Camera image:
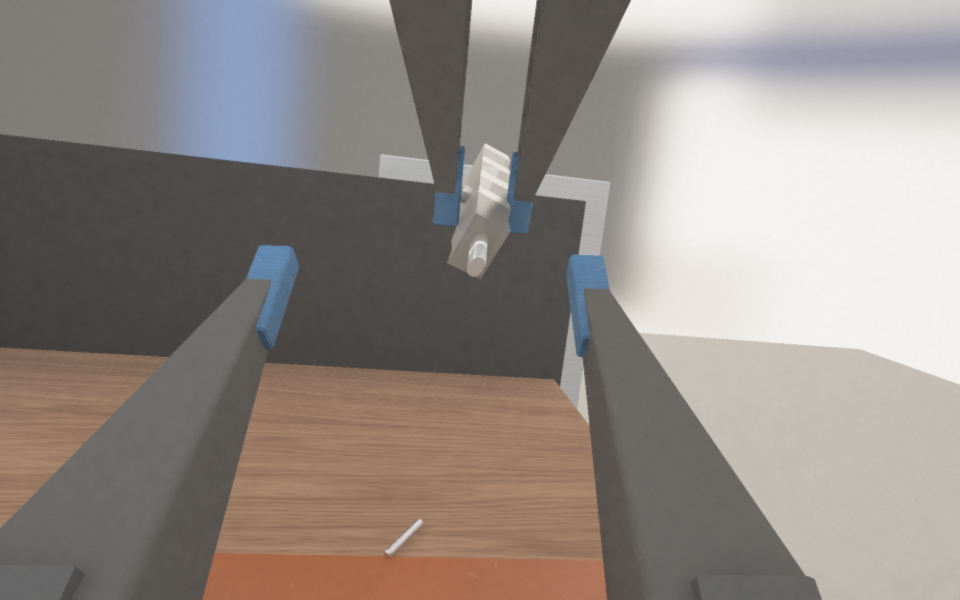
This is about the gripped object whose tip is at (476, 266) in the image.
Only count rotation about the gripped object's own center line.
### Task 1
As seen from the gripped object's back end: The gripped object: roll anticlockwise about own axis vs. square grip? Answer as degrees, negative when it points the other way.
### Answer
22.3

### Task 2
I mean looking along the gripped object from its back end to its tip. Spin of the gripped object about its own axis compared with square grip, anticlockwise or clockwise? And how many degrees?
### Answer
22.3° anticlockwise

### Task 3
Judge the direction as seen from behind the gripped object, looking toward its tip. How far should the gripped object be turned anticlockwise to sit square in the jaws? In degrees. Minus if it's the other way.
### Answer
-22.3
